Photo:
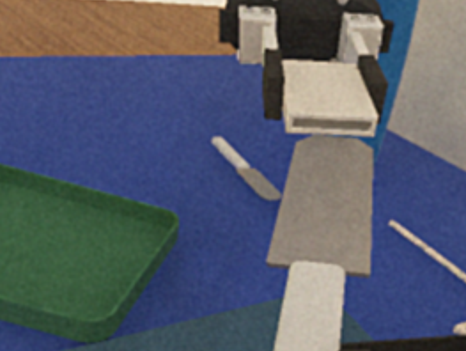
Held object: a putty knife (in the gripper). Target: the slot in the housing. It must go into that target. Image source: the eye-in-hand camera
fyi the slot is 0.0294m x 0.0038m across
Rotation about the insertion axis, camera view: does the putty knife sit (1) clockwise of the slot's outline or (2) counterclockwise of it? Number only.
2
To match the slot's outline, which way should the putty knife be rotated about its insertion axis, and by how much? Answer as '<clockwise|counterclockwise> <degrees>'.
clockwise 2.9
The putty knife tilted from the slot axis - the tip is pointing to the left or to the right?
right
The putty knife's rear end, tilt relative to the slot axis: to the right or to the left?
left
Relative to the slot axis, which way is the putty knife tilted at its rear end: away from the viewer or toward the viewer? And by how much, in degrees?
toward, 4.5 degrees
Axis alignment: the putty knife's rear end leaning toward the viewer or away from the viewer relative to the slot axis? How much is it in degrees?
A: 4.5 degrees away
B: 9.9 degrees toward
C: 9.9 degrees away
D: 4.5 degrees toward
D
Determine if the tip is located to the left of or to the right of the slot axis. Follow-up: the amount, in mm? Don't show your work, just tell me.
right, 0.2 mm
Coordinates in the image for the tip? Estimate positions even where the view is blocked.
[335, 137]
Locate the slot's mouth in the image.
[331, 125]
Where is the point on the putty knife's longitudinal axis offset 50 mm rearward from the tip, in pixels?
[324, 216]
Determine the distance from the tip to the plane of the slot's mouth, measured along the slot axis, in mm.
8.1 mm
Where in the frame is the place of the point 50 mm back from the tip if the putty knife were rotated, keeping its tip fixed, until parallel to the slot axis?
[358, 219]
